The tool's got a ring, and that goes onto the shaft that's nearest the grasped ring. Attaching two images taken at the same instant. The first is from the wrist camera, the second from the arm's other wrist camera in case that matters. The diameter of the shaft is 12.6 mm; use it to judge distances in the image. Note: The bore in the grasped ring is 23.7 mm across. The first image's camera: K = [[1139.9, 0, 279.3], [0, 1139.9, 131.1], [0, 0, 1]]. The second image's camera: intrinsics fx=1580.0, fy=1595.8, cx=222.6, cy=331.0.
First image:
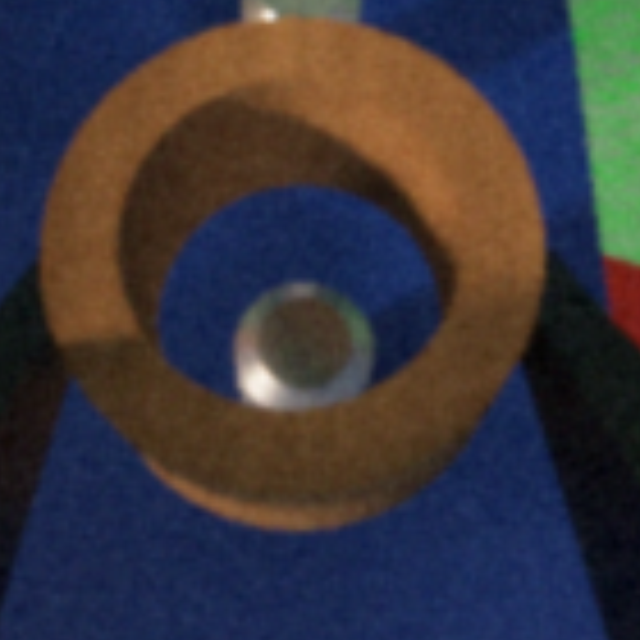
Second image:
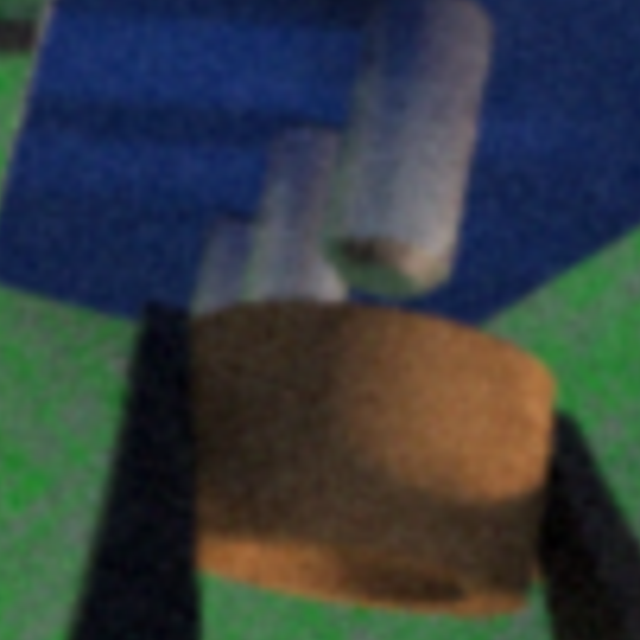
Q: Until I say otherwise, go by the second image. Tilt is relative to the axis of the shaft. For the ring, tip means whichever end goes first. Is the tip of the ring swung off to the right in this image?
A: No.
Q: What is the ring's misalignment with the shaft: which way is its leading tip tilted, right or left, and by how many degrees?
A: Left, 2 degrees
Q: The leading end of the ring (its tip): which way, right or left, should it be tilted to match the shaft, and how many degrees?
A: Right, 2°
